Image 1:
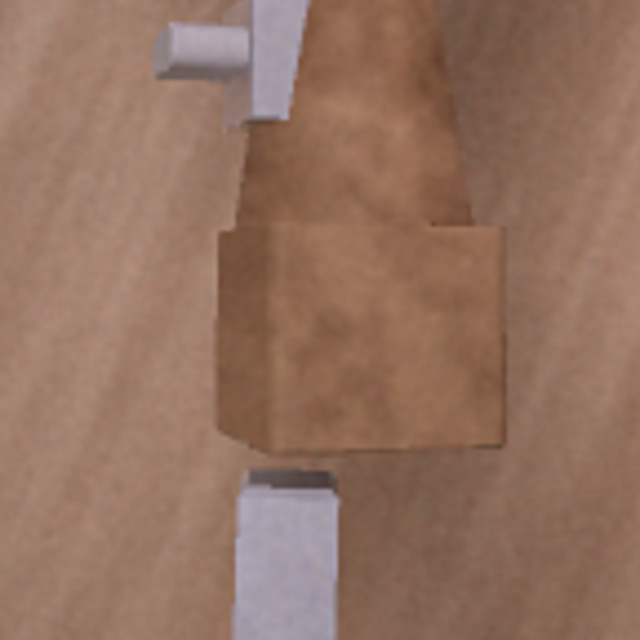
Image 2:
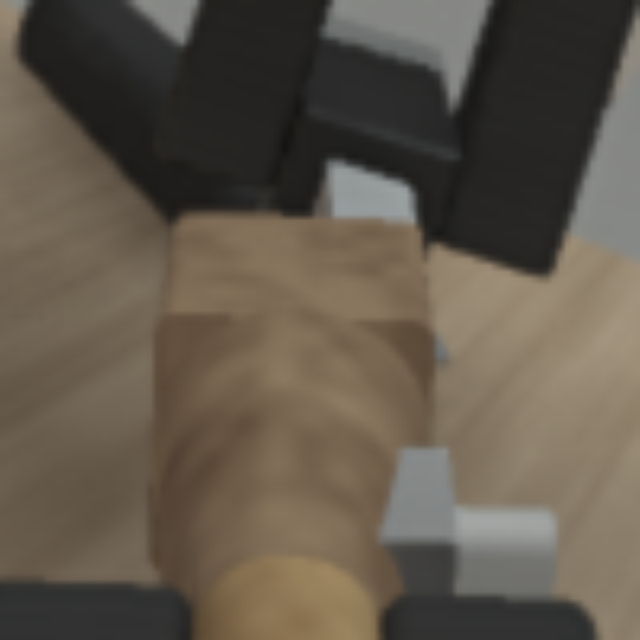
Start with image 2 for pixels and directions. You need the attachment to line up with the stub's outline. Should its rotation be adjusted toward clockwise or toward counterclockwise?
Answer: It should be adjusted toward clockwise.
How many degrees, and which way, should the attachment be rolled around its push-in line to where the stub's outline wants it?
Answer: 16° clockwise.
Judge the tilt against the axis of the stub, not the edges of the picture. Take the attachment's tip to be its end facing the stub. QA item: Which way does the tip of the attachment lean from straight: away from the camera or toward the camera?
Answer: The tip leans 5° toward the camera.
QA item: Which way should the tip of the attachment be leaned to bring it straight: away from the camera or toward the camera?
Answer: The tip should be leaned 5° away from the camera.
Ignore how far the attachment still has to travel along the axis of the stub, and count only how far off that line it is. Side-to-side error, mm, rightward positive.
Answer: -4 mm
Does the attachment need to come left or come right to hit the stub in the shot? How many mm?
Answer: Right, 4 mm
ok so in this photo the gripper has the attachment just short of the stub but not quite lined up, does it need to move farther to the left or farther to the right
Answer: farther to the right
